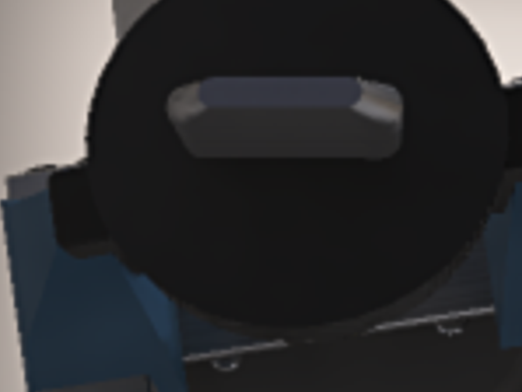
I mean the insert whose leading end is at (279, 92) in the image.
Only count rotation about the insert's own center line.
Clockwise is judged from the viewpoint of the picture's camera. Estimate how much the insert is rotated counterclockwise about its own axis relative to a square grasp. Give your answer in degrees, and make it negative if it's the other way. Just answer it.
-10.8
